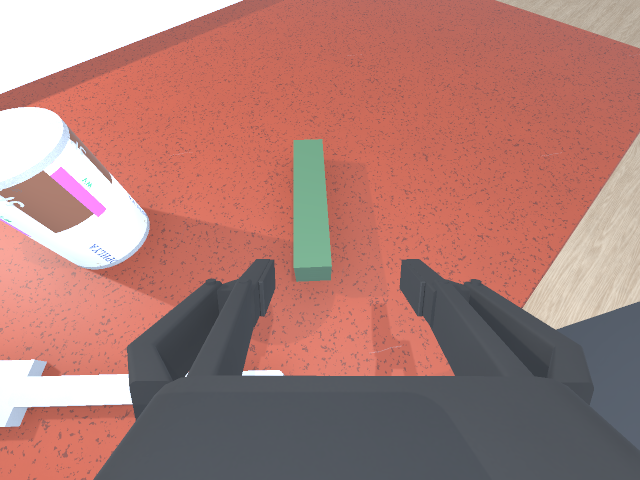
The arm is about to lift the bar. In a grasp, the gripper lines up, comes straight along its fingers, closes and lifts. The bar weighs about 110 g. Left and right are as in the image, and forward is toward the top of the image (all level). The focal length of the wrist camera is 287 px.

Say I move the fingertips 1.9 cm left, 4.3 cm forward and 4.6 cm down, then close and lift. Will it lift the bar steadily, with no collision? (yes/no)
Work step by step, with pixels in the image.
Open fingertips: (264, 248) and (356, 248)
Their height above the table: 2.8 cm
Way in: clear.
The fingers overlap it by 1.0 cm from their tips.
Width at the pads: 3.0 cm
Once gripped, the pads press on it head-on.
Weight: about 110 g
Center of mass: (310, 203)
The pads can hold that.
Answer: yes
